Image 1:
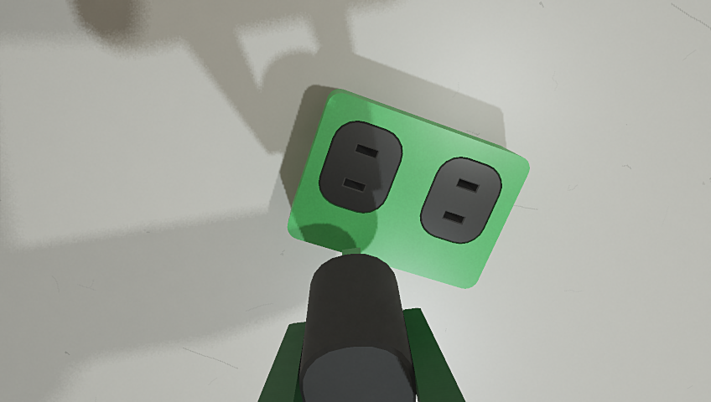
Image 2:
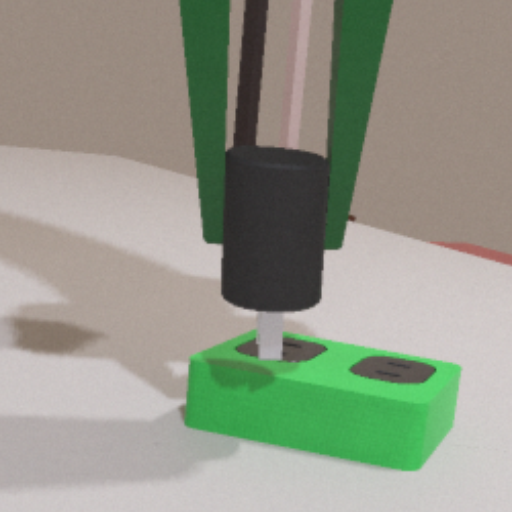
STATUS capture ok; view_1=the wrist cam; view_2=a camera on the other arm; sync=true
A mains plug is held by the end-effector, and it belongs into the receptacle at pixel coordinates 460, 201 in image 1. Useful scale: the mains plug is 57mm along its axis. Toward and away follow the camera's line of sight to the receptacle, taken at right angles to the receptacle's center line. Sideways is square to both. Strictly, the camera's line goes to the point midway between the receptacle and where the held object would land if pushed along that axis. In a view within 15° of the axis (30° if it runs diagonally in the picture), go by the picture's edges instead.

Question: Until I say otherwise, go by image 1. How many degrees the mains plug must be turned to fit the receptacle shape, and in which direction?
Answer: 28° clockwise
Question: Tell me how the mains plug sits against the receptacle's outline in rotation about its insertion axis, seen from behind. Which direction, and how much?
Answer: Counterclockwise, 28 degrees
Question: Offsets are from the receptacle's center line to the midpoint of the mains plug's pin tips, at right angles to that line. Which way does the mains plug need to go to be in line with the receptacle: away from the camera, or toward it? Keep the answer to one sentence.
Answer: It needs to go toward the camera.
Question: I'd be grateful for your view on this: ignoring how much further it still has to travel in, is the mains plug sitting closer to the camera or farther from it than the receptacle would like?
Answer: farther
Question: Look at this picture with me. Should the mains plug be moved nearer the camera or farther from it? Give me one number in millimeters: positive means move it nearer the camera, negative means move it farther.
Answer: +2.4 mm
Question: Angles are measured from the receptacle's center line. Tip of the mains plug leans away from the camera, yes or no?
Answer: No
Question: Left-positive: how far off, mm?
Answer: 43.7 mm
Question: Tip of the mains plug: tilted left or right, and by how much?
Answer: Right by 5°
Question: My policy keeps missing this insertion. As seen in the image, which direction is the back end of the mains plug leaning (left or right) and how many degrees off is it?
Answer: Left, 5 degrees
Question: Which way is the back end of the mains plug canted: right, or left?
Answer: It's canted left.
